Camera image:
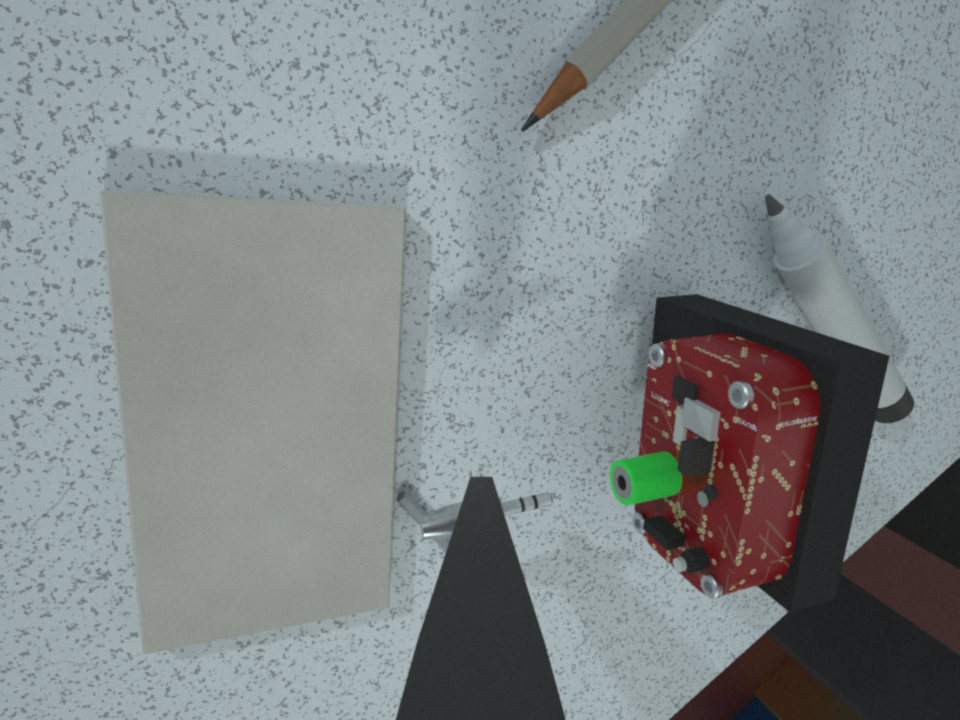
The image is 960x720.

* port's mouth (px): [621, 482]
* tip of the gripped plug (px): [550, 498]
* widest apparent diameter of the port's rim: 16 px
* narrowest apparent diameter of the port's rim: 8 px
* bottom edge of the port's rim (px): [623, 490]
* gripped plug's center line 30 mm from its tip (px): [437, 524]
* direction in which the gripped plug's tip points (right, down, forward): [0.95, -0.16, 0.26]
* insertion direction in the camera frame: [0.92, -0.11, 0.37]
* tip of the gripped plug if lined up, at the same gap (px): [550, 497]
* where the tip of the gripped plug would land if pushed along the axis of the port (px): [621, 483]

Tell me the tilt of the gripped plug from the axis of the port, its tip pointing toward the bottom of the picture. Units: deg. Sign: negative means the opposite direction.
-1

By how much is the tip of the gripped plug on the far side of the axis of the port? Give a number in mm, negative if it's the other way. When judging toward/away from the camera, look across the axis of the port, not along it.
0.1

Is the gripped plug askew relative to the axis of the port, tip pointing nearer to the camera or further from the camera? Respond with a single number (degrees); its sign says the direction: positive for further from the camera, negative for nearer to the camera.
-7

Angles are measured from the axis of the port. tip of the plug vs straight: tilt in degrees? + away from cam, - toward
-7°
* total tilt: 7 deg
